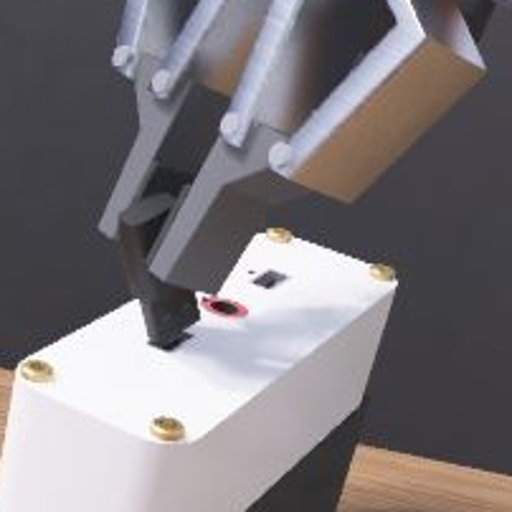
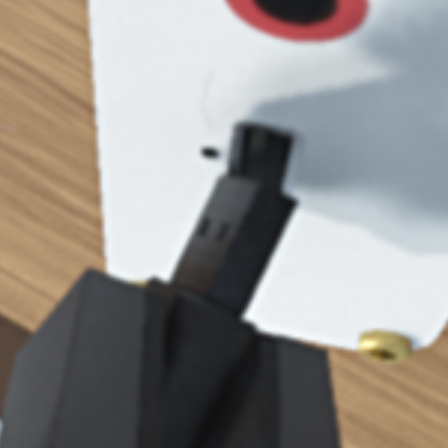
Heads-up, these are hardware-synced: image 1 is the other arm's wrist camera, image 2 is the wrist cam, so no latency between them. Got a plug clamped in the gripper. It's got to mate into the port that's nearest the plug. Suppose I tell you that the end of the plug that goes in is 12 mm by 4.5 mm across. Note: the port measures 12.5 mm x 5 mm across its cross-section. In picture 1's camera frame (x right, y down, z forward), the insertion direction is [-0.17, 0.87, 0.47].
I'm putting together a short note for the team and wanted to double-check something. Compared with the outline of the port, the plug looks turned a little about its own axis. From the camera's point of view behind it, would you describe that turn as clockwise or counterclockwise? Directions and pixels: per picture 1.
Clockwise

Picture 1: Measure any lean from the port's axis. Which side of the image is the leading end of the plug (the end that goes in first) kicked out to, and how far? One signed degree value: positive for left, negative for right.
-21°

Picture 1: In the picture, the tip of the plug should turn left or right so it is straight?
left

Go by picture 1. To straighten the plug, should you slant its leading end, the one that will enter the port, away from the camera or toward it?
toward

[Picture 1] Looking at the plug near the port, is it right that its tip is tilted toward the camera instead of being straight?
No
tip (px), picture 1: (174, 328)
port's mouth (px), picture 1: (172, 339)
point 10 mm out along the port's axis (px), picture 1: (181, 298)
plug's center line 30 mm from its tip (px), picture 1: (148, 213)
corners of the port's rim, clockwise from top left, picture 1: (149, 343), (175, 327), (194, 335), (169, 352)
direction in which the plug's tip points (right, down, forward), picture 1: [0.23, 0.76, 0.61]
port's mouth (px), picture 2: (263, 162)
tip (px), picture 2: (258, 186)
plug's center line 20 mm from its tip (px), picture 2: (168, 374)
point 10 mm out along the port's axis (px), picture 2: (243, 253)
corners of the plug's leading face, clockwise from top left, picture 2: (218, 172), (261, 179), (302, 201), (255, 192)
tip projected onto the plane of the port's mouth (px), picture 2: (263, 162)
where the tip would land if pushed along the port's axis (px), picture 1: (172, 339)
